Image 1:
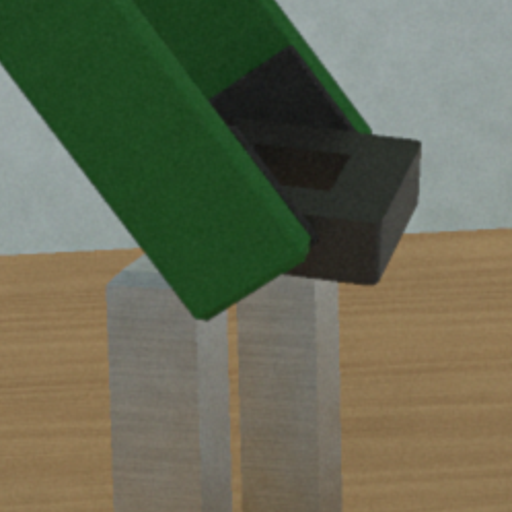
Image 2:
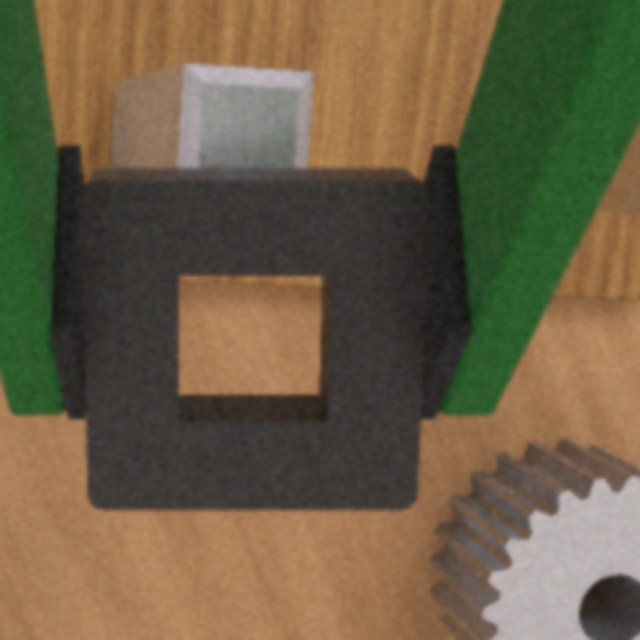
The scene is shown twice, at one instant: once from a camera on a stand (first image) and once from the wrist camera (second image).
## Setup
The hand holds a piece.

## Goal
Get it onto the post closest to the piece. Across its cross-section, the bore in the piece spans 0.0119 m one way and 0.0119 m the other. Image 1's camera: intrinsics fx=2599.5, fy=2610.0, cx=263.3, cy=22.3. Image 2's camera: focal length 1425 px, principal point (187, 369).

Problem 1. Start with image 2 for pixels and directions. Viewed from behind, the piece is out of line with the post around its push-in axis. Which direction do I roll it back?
Clockwise

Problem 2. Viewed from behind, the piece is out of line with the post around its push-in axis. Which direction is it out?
Counterclockwise

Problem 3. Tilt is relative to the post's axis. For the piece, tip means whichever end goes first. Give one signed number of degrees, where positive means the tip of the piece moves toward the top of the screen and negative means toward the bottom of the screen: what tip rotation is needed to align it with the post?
-5

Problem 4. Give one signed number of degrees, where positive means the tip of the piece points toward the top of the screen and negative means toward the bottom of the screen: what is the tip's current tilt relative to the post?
5

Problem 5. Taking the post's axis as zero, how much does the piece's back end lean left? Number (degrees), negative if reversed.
8

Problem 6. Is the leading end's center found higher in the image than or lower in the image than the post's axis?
Lower

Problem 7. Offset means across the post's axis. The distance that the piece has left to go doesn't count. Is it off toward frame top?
No

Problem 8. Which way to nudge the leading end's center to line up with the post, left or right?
Right
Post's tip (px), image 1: (166, 263)
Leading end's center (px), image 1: (290, 228)
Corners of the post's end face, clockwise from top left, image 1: (121, 270), (145, 253), (209, 256), (187, 274)
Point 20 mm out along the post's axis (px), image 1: (161, 102)
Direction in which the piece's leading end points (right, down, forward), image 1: [-0.03, 0.94, 0.33]
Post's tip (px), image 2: (248, 135)
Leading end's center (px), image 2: (250, 326)
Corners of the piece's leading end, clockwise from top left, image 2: (87, 167), (415, 167), (402, 477), (93, 477)
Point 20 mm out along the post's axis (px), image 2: (300, 138)
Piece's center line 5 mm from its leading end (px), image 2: (252, 341)
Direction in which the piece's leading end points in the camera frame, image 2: [0.00, -0.26, 0.96]
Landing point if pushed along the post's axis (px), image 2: (238, 318)
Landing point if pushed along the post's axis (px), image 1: (291, 270)

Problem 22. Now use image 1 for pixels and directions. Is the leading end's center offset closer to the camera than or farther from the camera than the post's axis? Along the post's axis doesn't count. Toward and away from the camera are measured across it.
Closer

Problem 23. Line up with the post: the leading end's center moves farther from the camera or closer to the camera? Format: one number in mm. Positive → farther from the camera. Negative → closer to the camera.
4.9
